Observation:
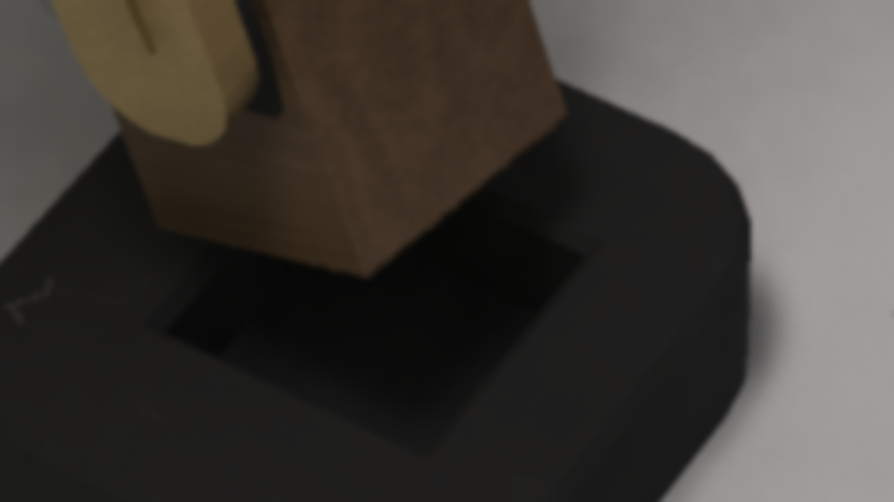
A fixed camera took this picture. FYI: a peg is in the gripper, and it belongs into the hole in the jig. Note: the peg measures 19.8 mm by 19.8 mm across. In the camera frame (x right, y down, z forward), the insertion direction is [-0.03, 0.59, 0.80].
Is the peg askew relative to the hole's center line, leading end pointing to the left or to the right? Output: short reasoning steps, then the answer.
Leading end at [366, 181]
10 mm back along its center line: [318, 50]
If it were straight, that would be at [360, 74]
The difference has a component of 40.1 px to the left
At about 15.6 px/mm, that's 40.1 / 15.6 = 2.6 mm
Its rear end leans asin(2.6 / 10) = 15° that way, so its leading end points to the right
Answer: Right
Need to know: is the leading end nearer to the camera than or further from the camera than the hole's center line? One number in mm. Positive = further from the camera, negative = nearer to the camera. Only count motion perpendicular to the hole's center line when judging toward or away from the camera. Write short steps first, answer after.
Leading end at [366, 181], hole at [375, 283]
Gap along the axis ≈ 5.6 mm
Pushed straight in, it lands at [369, 240]
Its miss has a component of 43.8 px further from the camera
Scale that way ≈ 11.21 px/mm
Offset = 43.8 / 11.21 = 3.9 mm
Answer: 3.9
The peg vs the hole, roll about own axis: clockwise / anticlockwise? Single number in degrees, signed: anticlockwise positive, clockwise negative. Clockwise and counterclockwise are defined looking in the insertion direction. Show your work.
Across its leading end, its midline runs from [273, 255] to [457, 109]
Matched to the hole, that would run from [287, 257] to [442, 107]
So it's rolled about 8° clockwise
Answer: -8
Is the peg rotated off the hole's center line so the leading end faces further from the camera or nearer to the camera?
Nearer
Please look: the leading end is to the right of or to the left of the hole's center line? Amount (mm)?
Left, 0.2 mm
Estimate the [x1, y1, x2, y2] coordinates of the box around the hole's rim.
[162, 130, 586, 443]
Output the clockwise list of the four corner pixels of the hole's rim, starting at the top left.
[330, 130], [586, 245], [423, 443], [162, 322]
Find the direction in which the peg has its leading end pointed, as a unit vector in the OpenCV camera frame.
[0.26, 0.78, 0.58]
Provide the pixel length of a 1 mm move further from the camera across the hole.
11.3
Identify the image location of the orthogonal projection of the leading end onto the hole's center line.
[372, 225]
